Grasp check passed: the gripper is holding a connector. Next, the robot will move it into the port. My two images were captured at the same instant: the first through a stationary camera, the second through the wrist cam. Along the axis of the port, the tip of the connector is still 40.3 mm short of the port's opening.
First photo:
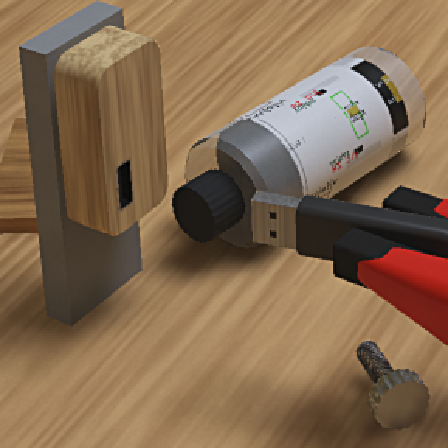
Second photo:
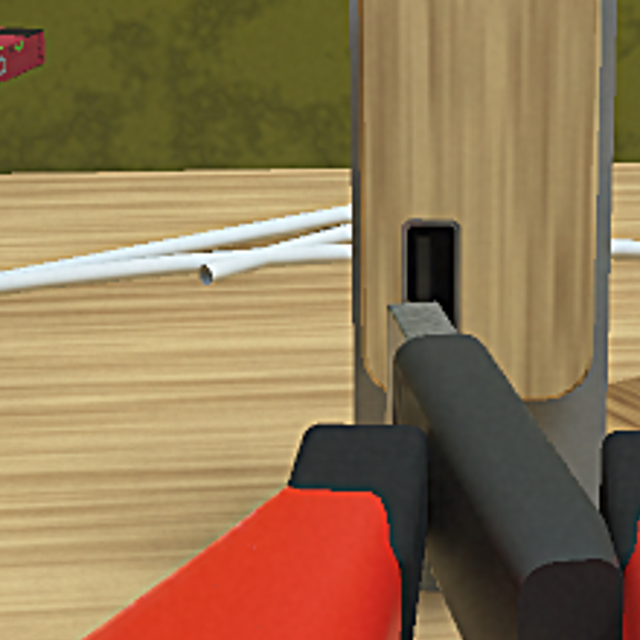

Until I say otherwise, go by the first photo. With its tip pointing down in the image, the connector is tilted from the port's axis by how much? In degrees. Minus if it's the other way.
+9
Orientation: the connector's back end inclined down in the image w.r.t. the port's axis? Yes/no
no
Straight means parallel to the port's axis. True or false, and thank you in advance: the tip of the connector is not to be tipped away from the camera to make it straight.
False
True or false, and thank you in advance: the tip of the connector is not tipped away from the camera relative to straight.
True
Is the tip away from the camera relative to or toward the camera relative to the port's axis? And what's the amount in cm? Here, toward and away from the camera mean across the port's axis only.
toward, 0.24 cm
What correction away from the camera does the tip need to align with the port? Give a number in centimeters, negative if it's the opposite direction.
+0.24
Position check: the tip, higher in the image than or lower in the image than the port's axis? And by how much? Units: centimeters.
higher, 0.36 cm
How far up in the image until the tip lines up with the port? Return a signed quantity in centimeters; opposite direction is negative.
-0.36
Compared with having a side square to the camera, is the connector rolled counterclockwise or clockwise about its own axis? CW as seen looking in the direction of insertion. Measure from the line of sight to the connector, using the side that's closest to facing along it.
counterclockwise
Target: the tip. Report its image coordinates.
[254, 216]
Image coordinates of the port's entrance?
[124, 184]
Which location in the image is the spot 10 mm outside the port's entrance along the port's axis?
[155, 196]
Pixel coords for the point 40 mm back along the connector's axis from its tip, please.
[413, 245]
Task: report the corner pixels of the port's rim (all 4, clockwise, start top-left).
[116, 168], [129, 159], [132, 201], [120, 210]
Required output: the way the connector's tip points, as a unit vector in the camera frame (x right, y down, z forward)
[-0.95, -0.12, 0.29]
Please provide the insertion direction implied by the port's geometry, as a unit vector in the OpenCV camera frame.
[-0.85, -0.22, 0.49]
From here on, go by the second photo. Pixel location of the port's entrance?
[431, 281]
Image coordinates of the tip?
[411, 367]
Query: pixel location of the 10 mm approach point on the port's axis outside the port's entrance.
[426, 309]
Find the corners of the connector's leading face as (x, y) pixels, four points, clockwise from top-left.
[386, 303], [438, 300], [436, 430], [385, 434]
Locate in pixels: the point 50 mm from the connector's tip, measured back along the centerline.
[557, 629]
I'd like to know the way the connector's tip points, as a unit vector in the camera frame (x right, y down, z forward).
[-0.28, -0.25, 0.93]
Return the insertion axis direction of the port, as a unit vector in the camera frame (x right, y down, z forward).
[-0.04, -0.25, 0.97]
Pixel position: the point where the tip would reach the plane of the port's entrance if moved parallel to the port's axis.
[435, 243]
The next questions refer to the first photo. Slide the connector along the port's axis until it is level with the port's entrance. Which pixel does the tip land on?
[124, 169]
